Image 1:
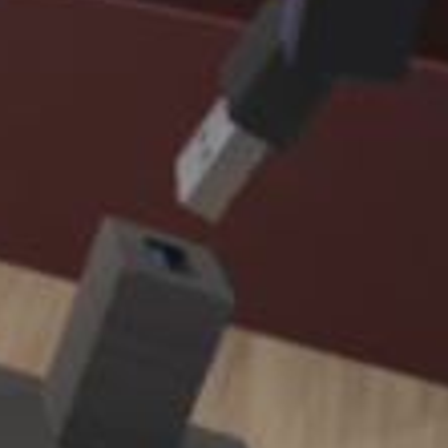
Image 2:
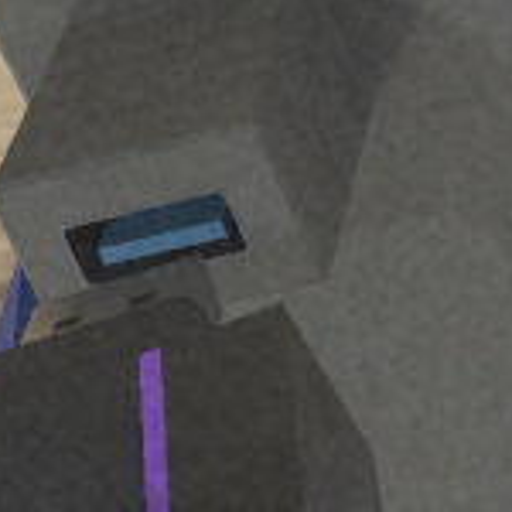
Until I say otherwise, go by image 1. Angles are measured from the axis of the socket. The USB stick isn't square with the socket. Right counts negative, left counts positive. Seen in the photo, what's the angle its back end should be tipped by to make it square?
13.5°

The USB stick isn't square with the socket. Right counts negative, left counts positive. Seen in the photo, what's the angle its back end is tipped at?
-13.5°

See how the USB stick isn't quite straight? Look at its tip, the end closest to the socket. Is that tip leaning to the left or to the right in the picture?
Left

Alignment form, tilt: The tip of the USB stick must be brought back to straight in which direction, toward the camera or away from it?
The tip must be brought back 7.5° toward the camera.
